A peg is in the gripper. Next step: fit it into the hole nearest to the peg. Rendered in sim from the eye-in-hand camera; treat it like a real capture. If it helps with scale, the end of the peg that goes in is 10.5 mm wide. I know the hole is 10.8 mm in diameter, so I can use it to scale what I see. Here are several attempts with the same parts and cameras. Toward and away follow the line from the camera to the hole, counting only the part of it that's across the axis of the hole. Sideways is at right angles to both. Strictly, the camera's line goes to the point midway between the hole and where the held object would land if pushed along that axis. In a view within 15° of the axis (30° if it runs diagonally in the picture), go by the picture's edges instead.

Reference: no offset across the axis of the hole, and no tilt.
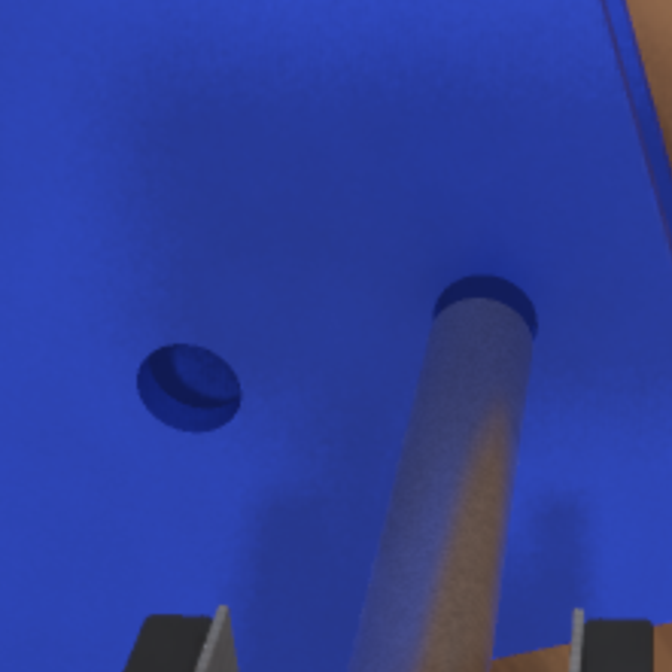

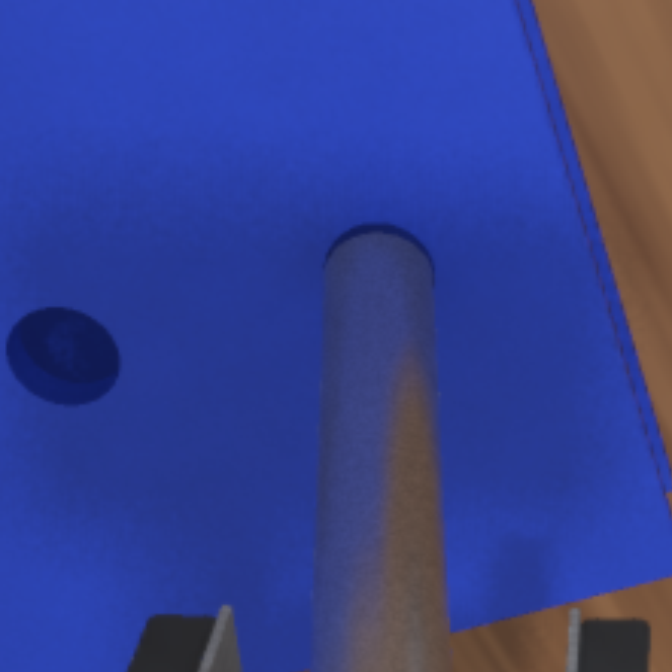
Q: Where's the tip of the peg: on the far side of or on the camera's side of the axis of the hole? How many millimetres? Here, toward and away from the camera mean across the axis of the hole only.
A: 0.0 mm
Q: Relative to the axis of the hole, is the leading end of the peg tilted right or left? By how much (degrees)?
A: 6° left
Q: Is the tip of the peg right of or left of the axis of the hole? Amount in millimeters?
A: 0.0 mm
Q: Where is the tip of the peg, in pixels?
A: (378, 278)

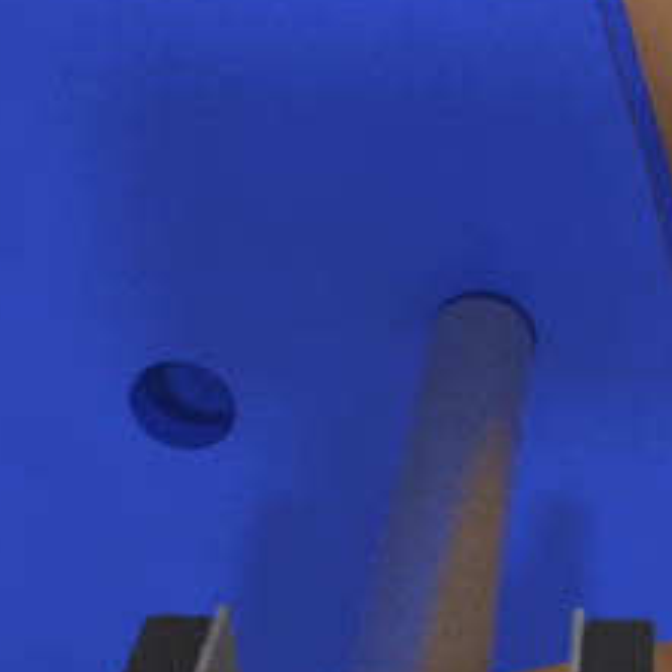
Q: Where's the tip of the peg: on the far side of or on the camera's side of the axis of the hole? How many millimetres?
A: 0.0 mm
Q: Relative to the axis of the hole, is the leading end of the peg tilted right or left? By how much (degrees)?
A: 0°
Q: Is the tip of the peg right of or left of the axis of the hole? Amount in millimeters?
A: 0.1 mm left
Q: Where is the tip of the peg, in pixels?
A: (481, 344)

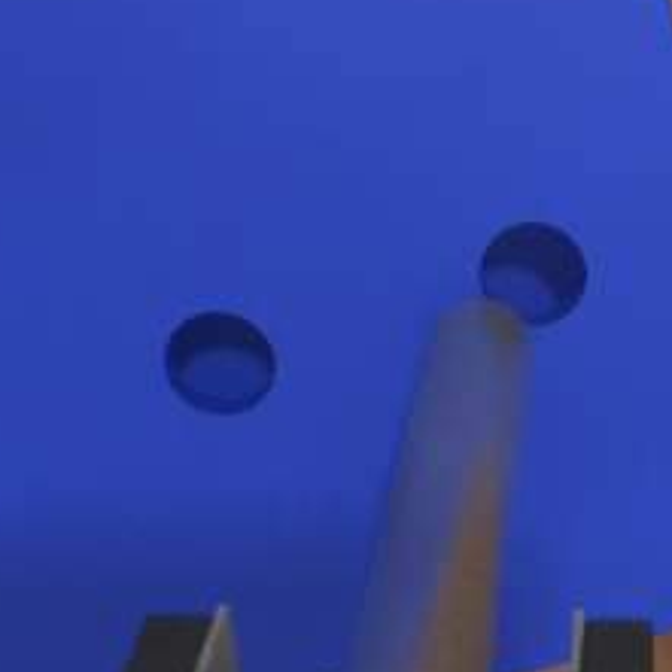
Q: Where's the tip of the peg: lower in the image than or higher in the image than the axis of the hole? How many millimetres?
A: 6.6 mm lower
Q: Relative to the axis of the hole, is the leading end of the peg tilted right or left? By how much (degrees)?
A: 6° right
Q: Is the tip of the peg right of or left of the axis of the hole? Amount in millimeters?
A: 5.6 mm left
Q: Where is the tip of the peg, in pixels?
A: (481, 344)

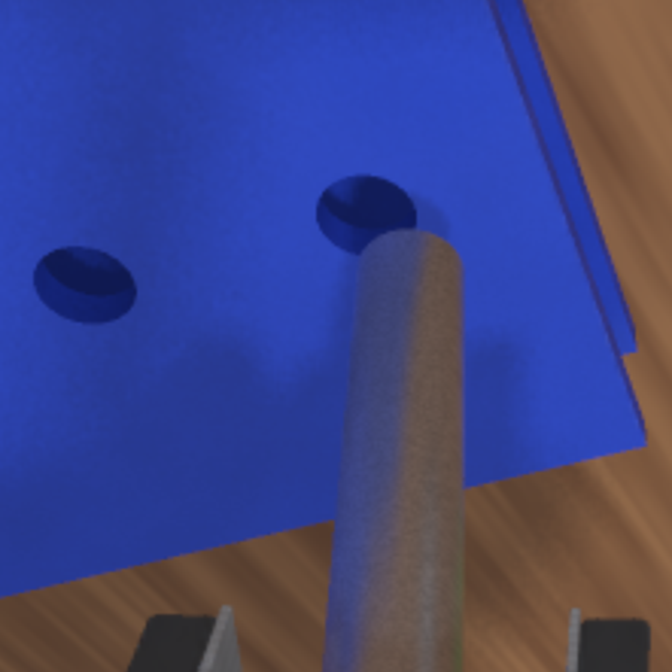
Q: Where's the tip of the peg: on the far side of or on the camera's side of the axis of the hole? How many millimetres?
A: 8.3 mm to the camera's side
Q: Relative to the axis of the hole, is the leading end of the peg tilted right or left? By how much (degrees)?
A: 0°
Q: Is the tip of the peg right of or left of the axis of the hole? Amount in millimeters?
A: 4.8 mm right
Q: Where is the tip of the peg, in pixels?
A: (411, 274)

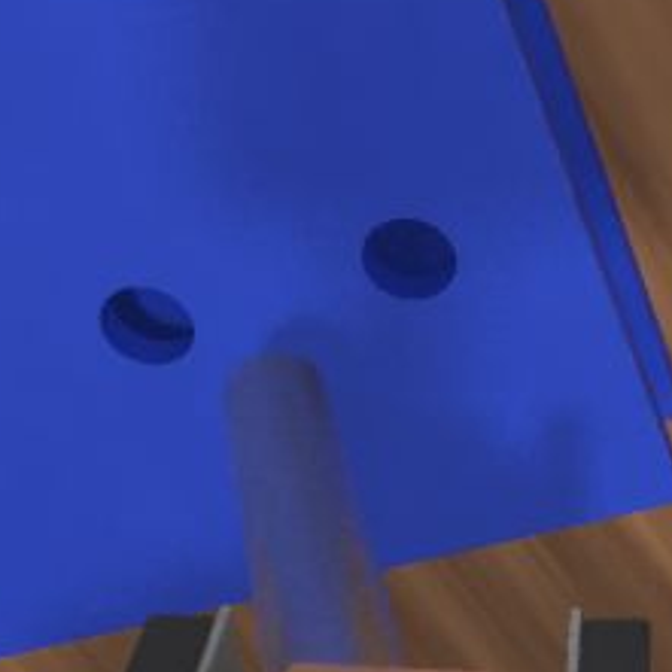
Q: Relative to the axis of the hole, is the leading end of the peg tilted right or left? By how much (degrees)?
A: 12° left
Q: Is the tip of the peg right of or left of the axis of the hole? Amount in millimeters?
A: 9.7 mm left
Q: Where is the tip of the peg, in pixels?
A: (276, 399)

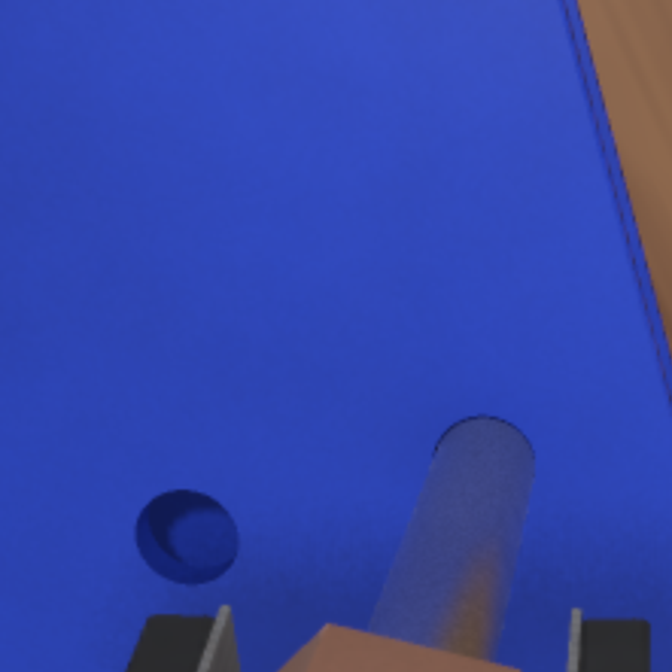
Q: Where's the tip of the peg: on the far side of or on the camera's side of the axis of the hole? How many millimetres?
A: 0.0 mm
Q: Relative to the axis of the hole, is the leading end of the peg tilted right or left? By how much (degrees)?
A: 0°
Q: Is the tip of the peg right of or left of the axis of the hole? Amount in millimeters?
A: 0.1 mm right
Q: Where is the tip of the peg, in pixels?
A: (485, 466)

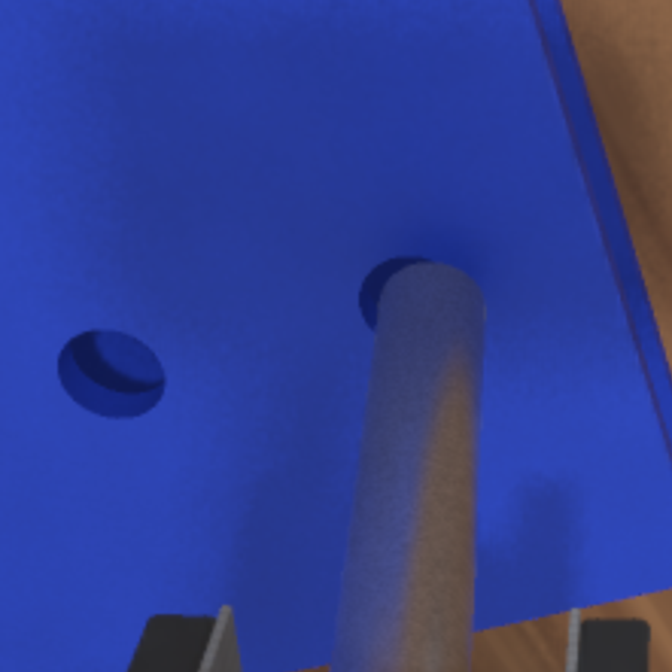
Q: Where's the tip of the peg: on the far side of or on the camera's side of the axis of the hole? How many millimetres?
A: 2.1 mm to the camera's side
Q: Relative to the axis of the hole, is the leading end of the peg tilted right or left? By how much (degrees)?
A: 3° left
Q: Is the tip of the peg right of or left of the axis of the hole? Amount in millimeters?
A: 2.1 mm right
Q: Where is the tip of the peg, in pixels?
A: (432, 308)
